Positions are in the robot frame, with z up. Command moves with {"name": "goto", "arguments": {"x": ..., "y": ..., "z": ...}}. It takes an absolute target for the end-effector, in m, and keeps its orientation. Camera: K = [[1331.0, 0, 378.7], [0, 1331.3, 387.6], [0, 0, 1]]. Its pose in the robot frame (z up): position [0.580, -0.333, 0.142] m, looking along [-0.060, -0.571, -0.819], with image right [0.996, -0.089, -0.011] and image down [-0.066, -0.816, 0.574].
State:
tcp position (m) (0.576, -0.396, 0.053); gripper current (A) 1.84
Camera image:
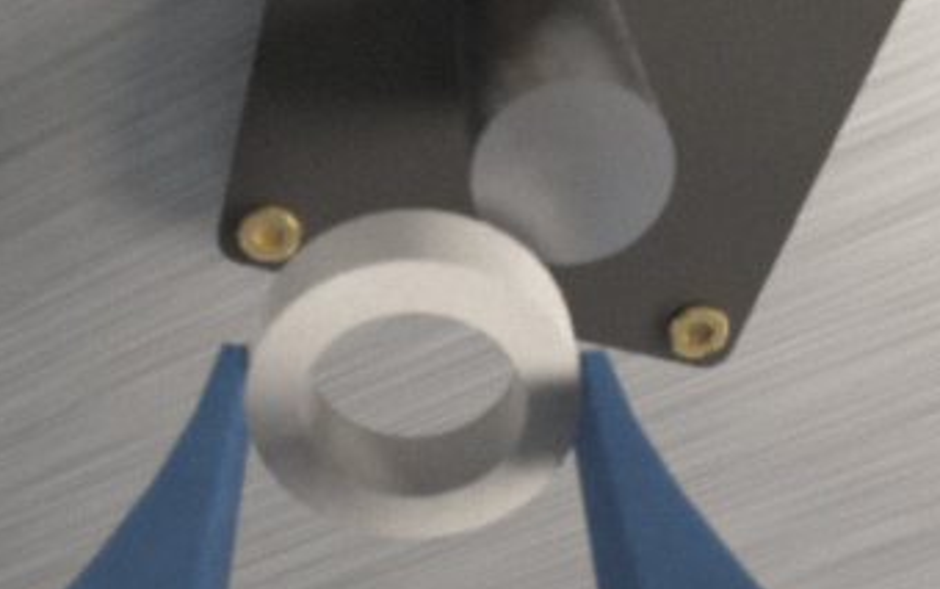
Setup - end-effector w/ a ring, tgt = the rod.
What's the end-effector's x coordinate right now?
0.576 m
